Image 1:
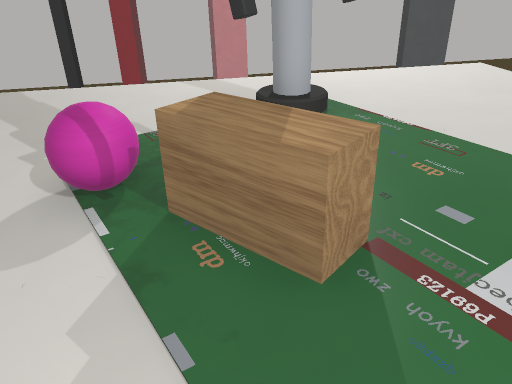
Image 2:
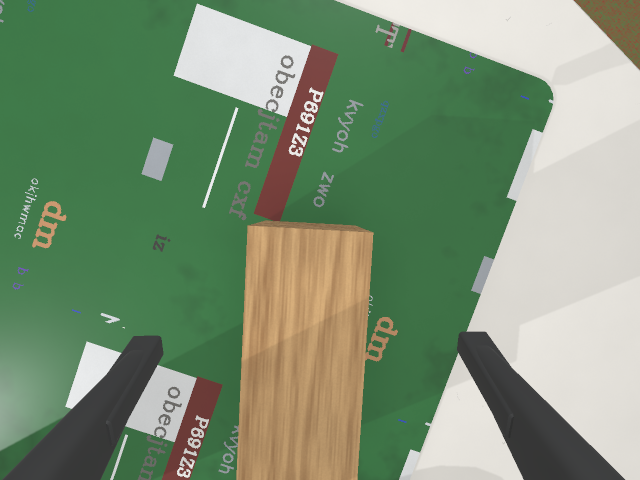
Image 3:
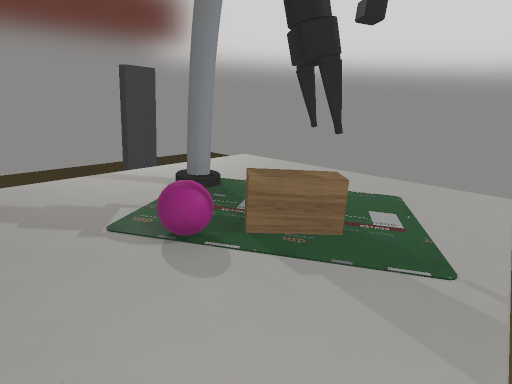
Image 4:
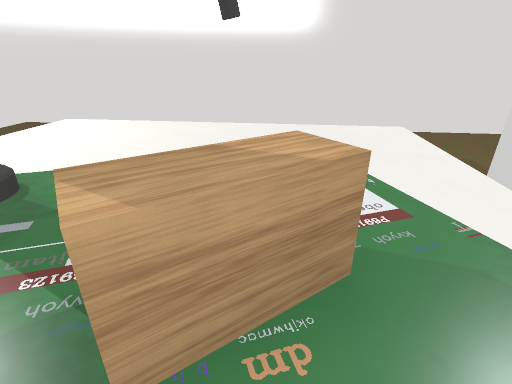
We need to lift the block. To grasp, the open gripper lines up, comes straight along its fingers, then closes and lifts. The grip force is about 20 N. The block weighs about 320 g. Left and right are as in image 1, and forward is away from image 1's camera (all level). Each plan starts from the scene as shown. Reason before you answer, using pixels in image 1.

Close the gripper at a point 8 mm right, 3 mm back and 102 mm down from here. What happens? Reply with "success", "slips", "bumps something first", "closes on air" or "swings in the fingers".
Open fingertips: (274, 231) and (349, 171)
Their height above the table: 34 mm
Way in: clear.
The fingers overlap it by 44 mm from their tips.
Width at the pads: 54 mm
Once gripped, the pads press on it head-on.
Weight: about 320 g
Center of mass: (260, 174)
The pads can hold that.
Answer: success

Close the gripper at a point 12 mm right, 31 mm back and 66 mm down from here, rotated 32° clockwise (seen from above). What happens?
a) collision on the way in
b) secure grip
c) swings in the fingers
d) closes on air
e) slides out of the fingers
Open fingertips: (250, 175) and (409, 145)
Their height above the table: 71 mm
Way in: clear.
The fingers overlap it by 6 mm from their tips.
They meet a corner or a slope.
That's too steep for friction to hold.
Answer: e

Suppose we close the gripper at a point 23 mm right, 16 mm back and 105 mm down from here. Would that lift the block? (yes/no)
Open fingertips: (304, 250) and (376, 183)
Their height above the table: 31 mm
Way in: clear.
The fingers overlap it by 47 mm from their tips.
Width at the pads: 54 mm
Once gripped, the pads press on it head-on.
Weight: about 320 g
Center of mass: (260, 174)
The pads can hold that.
Answer: yes

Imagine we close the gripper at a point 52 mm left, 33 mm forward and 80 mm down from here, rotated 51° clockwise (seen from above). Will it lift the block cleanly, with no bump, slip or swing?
Open fingertips: (148, 145) and (285, 140)
Their height above the table: 56 mm
Way in: a finger hits the block at (286, 106).
Answer: No.

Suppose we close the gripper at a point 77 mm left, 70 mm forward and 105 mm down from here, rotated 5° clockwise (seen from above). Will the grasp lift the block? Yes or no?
Open fingertips: (139, 177) and (230, 140)
Their height above the table: 31 mm
Way in: clear.
Between the pads: nothing. They close 4 mm to the side of it.
Answer: No

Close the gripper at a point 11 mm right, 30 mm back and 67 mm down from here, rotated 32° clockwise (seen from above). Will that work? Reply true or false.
Open fingertips: (247, 177) and (405, 147)
Their height above the table: 69 mm
Way in: clear.
The fingers overlap it by 8 mm from their tips.
They meet a corner or a slope.
That's too steep for friction to hold.
Answer: false

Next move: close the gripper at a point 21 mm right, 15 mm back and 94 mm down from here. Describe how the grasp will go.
Open fingertips: (301, 231) and (374, 167)
Their height above the table: 42 mm
Way in: clear.
The fingers overlap it by 36 mm from their tips.
Width at the pads: 54 mm
Once gripped, the pads press on it head-on.
Weight: about 320 g
Center of mass: (260, 174)
The pads can hold that.
Answer: It's held firmly, and lifts cleanly.

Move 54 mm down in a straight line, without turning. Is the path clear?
Path of the gripper's tip: (307, 7) to (304, 116)
Height above the table: 136 mm to 82 mm
Nothing is in the way.
Answer: Yes.
